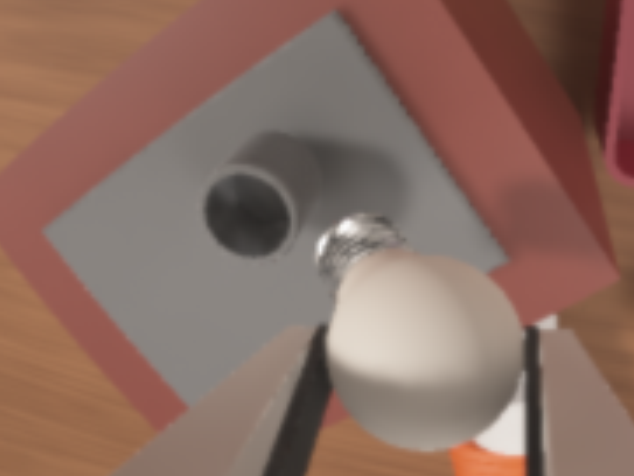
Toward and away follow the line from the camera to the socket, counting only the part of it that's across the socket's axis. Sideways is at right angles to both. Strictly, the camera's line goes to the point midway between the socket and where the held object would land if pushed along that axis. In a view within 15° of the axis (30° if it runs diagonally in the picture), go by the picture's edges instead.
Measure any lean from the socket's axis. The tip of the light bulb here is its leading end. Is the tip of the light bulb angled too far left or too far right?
Too far left
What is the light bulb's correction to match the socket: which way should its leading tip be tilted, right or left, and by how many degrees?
Right, 22 degrees
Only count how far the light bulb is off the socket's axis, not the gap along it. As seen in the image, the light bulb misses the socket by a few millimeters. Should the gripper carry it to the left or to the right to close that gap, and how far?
To the left, 18 mm
